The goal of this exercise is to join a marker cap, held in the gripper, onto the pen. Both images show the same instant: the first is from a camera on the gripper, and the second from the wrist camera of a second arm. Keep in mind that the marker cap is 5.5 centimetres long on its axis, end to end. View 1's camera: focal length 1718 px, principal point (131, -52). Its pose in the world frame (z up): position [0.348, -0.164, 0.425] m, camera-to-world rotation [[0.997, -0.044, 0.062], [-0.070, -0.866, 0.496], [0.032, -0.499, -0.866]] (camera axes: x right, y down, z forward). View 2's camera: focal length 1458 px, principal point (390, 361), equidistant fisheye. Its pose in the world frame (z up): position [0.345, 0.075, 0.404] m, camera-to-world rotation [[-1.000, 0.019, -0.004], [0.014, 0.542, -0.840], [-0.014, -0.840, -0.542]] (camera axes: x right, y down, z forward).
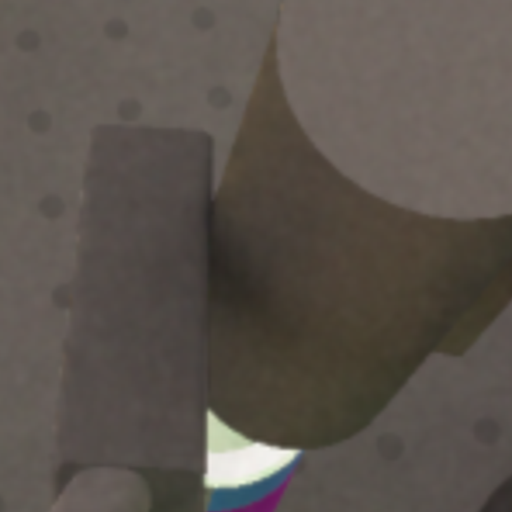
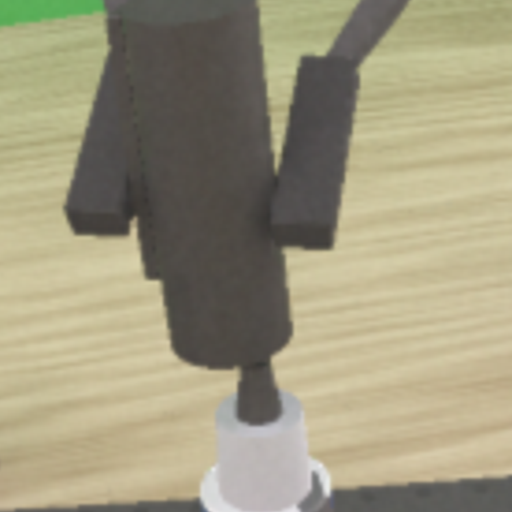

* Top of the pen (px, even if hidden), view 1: (237, 293)
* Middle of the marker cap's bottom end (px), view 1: (290, 334)
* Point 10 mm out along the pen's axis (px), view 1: (247, 254)
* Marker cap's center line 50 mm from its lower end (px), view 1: (425, 93)
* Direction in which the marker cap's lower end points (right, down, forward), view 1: [-0.08, 0.48, 0.87]
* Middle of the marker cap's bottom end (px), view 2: (231, 337)
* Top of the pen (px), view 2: (255, 360)
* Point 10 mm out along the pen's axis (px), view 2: (251, 305)
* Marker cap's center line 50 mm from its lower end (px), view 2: (192, 36)
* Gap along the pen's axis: 1.6 mm
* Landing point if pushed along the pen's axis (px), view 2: (232, 346)
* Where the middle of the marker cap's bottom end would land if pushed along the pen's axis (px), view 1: (288, 340)

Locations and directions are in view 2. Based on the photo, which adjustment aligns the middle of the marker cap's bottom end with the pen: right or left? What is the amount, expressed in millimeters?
Right, 3.4 mm

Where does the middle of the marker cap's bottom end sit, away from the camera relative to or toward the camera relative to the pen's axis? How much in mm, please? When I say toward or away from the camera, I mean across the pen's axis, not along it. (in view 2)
Away, 4.7 mm

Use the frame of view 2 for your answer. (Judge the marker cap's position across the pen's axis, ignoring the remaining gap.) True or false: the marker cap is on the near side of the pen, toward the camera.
False

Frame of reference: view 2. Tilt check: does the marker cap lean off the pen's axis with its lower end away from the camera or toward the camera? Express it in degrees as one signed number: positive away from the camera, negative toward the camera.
-1

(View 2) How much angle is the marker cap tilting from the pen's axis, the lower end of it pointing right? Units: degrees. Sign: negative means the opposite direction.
3

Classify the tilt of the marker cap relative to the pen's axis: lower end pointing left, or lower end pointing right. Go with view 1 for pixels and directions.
Left

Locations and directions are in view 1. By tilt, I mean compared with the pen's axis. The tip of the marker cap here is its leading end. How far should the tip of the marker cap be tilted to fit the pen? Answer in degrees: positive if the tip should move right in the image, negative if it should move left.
+3°
